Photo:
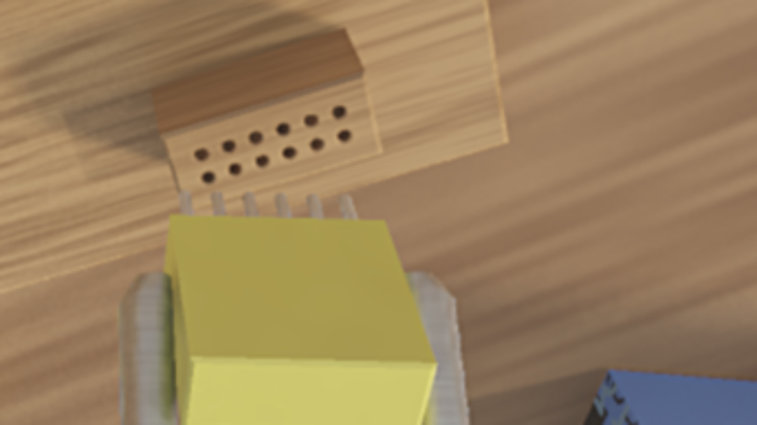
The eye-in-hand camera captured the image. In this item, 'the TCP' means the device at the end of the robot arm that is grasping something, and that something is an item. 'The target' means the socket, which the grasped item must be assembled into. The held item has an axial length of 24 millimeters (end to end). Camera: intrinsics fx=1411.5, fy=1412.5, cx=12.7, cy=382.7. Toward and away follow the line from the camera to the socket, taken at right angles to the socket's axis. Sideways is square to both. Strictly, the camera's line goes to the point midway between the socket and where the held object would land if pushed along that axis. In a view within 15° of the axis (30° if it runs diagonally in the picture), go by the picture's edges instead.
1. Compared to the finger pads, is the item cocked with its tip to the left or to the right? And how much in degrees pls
Right, 1°
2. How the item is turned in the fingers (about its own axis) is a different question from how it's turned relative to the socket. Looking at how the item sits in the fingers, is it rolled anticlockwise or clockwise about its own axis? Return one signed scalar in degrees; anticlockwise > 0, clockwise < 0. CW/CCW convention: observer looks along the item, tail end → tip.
-1
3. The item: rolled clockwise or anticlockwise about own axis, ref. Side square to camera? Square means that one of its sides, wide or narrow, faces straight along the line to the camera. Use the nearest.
Clockwise
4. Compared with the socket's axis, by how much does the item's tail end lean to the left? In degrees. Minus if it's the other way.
1
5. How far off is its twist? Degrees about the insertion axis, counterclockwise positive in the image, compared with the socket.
-21
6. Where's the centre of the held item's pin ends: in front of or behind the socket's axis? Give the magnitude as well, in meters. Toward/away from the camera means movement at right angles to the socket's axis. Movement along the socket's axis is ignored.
In front, 0.0044 m
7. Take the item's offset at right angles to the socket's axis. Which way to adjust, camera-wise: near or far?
Far.
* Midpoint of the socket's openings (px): (272, 145)
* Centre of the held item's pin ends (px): (262, 211)
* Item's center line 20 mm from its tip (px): (298, 363)
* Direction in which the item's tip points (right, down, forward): [0.01, -0.62, 0.78]
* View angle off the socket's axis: 31°
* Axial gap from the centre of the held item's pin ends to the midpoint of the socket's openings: 0.0167 m
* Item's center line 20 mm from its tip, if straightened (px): (305, 363)
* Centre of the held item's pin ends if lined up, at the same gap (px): (303, 245)
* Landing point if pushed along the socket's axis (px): (234, 113)
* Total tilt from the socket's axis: 1°
